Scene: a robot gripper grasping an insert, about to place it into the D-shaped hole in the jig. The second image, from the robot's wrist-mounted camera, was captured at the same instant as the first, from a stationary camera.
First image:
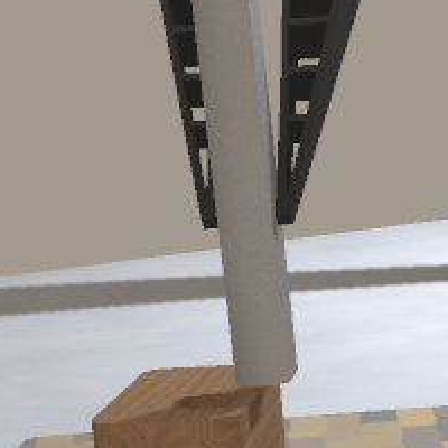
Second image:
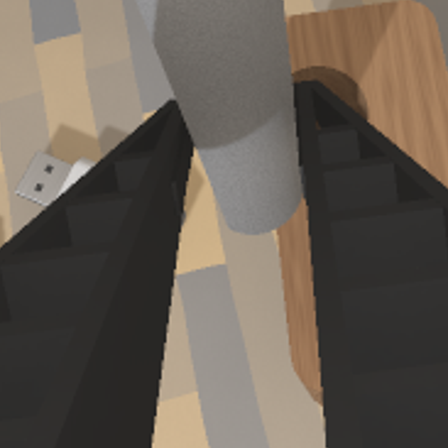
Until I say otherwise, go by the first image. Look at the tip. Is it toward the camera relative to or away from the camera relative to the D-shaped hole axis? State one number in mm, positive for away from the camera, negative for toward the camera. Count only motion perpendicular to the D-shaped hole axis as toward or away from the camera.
+11.2

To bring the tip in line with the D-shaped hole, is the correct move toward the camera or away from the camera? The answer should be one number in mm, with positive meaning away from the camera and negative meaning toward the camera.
-11.2

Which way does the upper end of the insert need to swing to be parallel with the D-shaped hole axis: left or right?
right

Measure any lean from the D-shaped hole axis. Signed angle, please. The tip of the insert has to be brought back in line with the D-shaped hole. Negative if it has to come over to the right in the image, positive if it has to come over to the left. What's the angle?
2°

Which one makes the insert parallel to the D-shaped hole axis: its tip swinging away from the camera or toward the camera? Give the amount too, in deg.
1 degree toward

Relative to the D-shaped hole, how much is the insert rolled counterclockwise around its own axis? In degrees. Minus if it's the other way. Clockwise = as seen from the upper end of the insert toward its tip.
0

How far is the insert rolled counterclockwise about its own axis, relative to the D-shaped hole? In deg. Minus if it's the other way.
0

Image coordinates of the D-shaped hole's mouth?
[211, 401]

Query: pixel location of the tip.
[272, 377]

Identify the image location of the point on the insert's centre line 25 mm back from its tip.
[262, 286]

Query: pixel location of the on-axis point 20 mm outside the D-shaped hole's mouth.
[204, 326]

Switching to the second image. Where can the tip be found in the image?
[253, 184]

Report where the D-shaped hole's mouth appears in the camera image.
[317, 112]

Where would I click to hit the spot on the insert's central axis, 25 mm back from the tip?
[242, 142]

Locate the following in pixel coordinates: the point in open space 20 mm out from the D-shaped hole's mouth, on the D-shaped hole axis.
[313, 77]

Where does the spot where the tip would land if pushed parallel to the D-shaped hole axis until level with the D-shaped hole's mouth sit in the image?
[255, 187]

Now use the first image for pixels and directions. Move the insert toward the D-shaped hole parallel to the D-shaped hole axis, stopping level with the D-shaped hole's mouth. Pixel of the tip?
[273, 388]

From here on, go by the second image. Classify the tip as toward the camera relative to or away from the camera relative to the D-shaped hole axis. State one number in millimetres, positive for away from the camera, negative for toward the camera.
-12.4

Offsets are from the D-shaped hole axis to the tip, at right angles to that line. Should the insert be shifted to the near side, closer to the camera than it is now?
No
